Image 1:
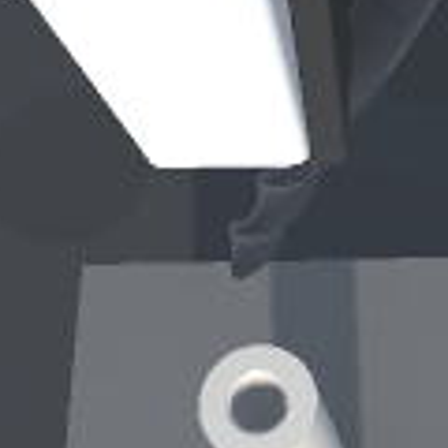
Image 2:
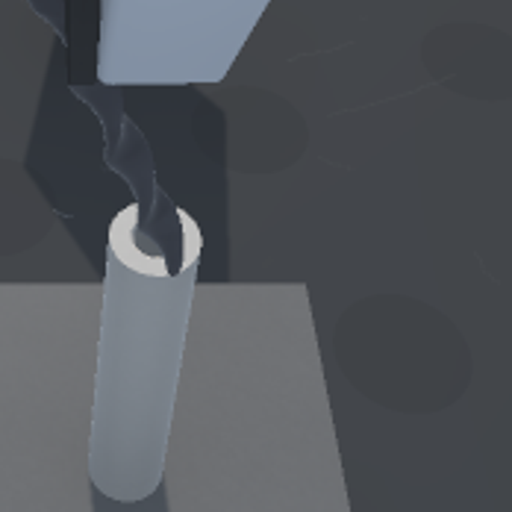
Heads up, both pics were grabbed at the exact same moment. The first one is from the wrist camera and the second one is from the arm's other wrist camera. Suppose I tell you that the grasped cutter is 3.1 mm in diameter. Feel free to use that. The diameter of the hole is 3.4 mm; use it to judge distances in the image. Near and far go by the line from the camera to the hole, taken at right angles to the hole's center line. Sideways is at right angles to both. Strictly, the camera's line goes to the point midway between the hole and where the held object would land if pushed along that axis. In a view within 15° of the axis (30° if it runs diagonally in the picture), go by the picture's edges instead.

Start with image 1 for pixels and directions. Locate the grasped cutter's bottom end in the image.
[242, 255]
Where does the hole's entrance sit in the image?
[257, 403]
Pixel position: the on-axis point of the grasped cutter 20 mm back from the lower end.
[323, 120]
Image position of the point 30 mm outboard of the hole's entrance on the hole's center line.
[165, 243]
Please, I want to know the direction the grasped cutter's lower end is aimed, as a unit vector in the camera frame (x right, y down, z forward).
[-0.30, 0.44, 0.84]
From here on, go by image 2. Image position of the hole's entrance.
[155, 237]
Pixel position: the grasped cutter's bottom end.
[174, 257]
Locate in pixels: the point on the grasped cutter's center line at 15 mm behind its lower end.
[115, 129]
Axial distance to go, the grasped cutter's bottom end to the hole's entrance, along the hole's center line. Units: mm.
7.1 mm
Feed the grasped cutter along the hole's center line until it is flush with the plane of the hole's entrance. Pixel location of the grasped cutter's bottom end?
[165, 314]
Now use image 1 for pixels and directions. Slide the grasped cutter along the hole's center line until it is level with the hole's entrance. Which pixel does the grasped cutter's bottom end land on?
[258, 291]
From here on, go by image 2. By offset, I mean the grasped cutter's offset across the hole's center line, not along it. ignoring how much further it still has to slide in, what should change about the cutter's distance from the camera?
make it farther
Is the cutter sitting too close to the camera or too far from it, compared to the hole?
Too close
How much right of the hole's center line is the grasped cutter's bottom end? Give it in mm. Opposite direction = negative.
1.6
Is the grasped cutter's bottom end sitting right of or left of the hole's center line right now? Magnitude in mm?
1.6 mm right
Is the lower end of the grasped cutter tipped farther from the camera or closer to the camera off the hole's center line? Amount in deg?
6° farther
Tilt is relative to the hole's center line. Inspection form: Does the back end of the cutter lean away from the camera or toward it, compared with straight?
The back end leans 6° toward the camera.
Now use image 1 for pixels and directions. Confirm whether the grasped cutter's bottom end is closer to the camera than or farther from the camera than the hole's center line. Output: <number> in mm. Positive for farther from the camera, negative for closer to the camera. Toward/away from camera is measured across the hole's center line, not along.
6.3
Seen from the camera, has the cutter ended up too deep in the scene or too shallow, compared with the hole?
Too deep
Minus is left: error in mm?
3.1 mm
